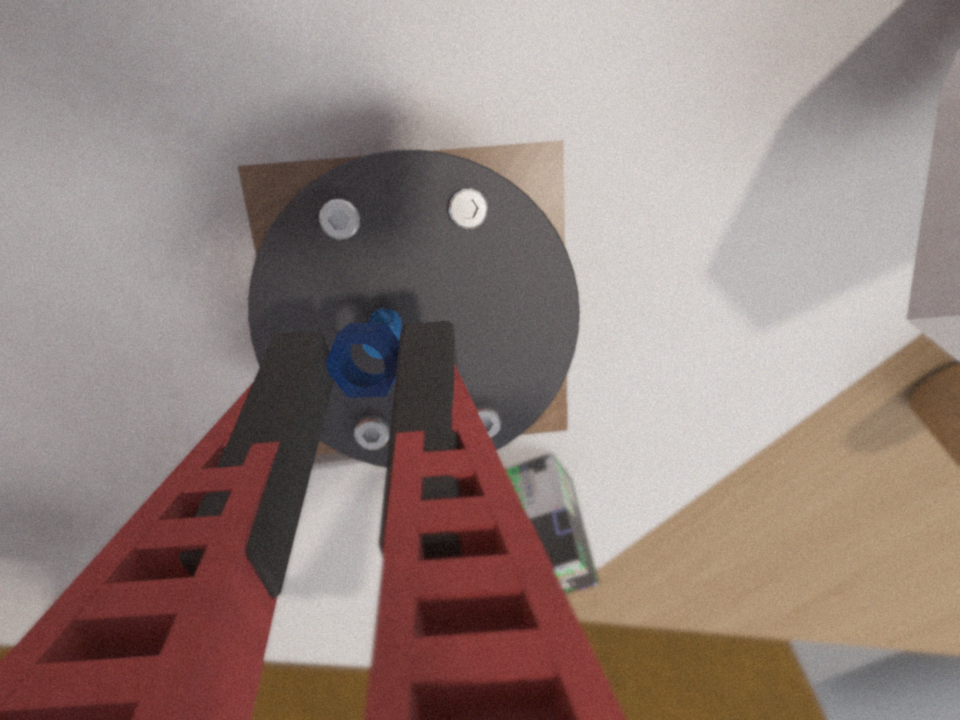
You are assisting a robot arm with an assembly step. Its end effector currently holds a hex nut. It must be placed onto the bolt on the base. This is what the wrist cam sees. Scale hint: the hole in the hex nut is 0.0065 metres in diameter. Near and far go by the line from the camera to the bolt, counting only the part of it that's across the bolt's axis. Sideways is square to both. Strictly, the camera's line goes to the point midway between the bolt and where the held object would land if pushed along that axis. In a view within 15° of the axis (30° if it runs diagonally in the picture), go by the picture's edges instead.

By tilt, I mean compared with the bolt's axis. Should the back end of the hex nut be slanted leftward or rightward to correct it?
It should be slanted rightward.
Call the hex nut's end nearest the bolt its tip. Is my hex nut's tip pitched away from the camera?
No.
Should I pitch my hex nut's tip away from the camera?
Yes.
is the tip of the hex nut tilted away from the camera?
no
